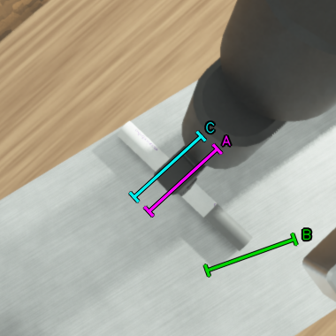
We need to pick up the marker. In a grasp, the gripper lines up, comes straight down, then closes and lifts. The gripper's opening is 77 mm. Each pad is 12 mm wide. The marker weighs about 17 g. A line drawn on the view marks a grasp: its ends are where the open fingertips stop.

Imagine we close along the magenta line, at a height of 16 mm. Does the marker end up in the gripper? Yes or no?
No
